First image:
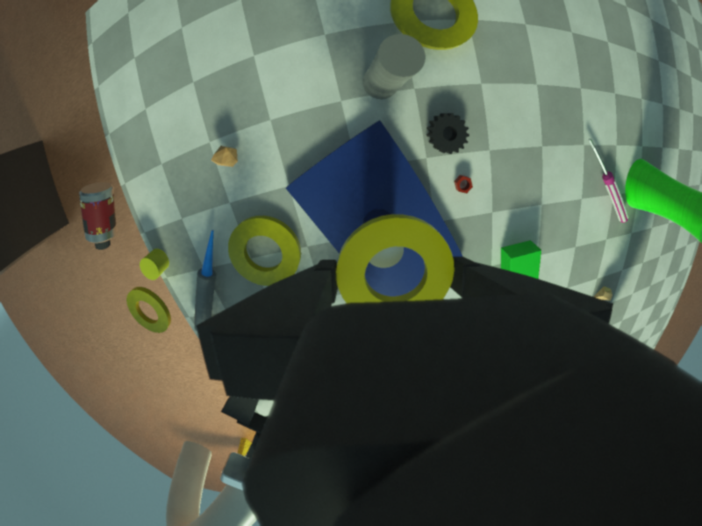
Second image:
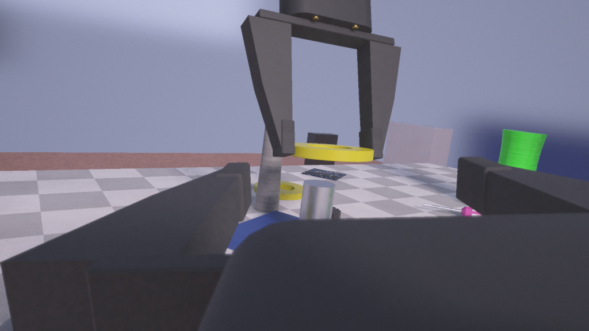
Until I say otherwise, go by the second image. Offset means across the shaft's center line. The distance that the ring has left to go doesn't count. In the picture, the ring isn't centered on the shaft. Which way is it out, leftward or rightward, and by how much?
Rightward, 4 mm
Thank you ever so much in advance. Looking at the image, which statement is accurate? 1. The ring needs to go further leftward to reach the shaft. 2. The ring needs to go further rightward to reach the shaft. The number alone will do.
1
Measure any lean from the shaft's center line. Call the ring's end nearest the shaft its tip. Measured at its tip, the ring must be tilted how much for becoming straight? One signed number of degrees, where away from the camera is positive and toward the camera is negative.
+3°
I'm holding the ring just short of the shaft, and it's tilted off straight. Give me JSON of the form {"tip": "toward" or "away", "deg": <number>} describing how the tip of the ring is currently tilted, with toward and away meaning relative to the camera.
{"tip": "toward", "deg": 3}
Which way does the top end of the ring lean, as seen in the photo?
Left
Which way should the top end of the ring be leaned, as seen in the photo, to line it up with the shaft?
Right
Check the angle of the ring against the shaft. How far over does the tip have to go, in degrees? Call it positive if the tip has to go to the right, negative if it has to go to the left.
-3°
